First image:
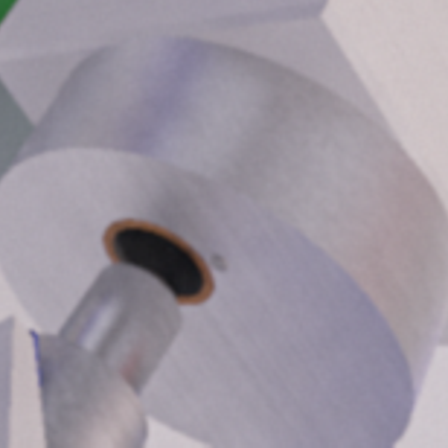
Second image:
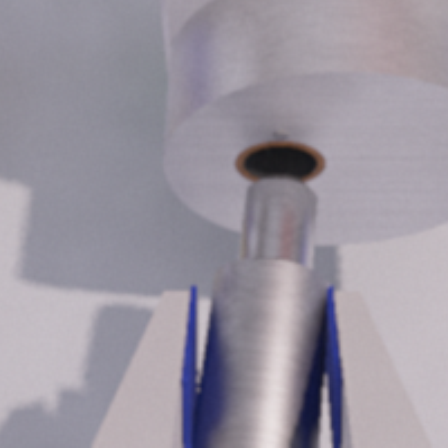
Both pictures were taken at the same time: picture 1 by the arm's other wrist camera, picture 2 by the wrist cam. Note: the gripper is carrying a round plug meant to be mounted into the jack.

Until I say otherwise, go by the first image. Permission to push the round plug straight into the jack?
No. Swing the round plug's back end 5 degrees right and 4 degrees away from the camera, pivoting on its tip. Then guide it straight in.
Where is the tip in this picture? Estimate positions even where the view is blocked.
x=145, y=291
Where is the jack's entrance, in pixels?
x=157, y=262
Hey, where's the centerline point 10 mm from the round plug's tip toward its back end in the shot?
x=98, y=364
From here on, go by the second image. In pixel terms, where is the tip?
x=282, y=187
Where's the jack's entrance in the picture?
x=280, y=164
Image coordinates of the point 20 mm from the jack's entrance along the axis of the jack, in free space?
x=281, y=304
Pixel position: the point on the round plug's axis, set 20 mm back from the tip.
x=267, y=330
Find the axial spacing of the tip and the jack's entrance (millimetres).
3
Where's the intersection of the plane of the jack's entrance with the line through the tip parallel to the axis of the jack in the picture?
x=282, y=164
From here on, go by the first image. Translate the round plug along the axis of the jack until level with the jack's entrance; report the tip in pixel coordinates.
x=159, y=264
